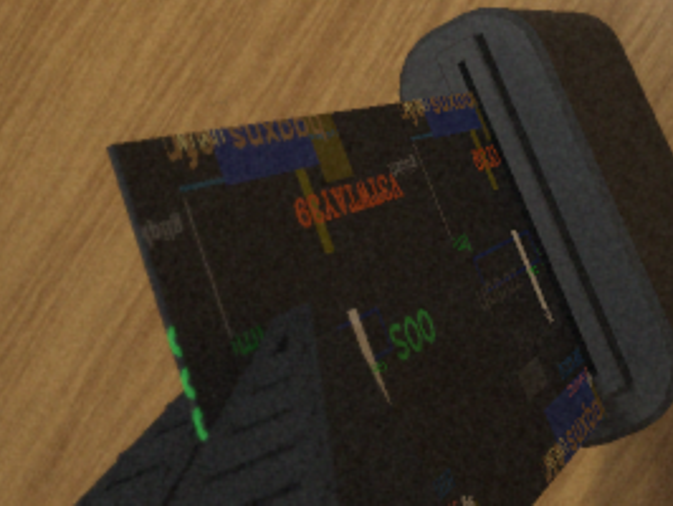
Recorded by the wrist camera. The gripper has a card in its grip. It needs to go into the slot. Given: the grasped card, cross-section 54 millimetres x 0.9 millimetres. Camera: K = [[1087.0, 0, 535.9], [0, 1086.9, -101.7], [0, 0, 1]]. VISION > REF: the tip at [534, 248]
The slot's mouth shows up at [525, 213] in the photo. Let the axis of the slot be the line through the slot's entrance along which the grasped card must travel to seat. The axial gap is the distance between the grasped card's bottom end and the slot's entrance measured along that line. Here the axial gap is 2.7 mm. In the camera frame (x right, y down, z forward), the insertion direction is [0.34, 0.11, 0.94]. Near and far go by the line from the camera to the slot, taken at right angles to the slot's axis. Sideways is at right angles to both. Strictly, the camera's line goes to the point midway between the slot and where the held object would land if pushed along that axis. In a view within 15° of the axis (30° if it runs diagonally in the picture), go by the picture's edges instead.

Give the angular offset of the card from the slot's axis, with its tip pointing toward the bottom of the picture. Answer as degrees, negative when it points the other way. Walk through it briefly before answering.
Tip at [534, 248]
50 mm back along its center line: [392, 329]
If it were straight, that would be at [391, 327]
The difference has a component of 1.9 px toward the bottom of the picture
At about 8.85 px/mm, that's 1.9 / 8.85 = 0.2 mm
Its back end leans asin(0.2 / 50) = 0° that way
Final answer: 0

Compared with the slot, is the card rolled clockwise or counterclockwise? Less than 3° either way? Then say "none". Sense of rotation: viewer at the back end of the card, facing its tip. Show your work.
Across its tip, its midline runs from [473, 100] to [600, 407]
Matched to the slot, that would run from [471, 101] to [602, 406]
So it's rolled about 1° clockwise
Final answer: none

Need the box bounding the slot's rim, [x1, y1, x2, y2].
[458, 64, 596, 372]

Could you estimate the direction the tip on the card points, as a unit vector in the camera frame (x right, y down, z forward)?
[0.33, 0.11, 0.94]

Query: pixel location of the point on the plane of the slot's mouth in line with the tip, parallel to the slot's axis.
[540, 245]
